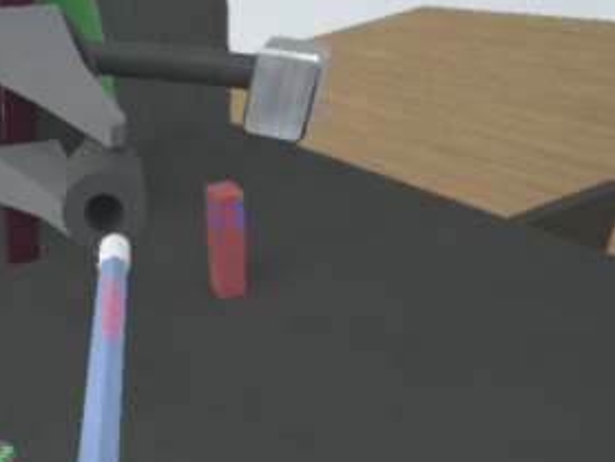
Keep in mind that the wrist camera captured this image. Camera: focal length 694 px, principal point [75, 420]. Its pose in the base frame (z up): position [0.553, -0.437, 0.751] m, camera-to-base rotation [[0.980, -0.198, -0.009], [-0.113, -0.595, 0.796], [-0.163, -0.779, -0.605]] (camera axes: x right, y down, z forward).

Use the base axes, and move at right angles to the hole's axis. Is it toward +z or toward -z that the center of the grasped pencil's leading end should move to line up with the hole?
+z
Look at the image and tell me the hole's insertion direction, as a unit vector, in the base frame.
[0.16, 0.99, 0.04]
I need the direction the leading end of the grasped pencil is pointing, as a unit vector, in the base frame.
[0.20, 0.98, 0.03]
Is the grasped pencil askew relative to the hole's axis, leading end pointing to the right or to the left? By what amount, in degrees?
2.1° right
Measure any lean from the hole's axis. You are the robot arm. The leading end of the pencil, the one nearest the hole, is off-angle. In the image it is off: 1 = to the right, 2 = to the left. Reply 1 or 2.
1
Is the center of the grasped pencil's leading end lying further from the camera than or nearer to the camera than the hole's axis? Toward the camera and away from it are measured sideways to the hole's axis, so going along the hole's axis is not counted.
Further
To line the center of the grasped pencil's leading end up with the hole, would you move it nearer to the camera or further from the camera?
Nearer
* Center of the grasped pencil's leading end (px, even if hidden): [115, 246]
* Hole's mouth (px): [104, 213]
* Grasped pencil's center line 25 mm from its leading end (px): [111, 292]
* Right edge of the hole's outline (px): [124, 213]
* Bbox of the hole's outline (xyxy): [83, 193, 124, 232]
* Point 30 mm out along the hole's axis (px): [102, 267]
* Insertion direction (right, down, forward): [0.04, -0.65, 0.76]
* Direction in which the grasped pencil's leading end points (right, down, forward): [0.08, -0.64, 0.76]
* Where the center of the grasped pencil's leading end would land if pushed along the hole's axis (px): [115, 246]
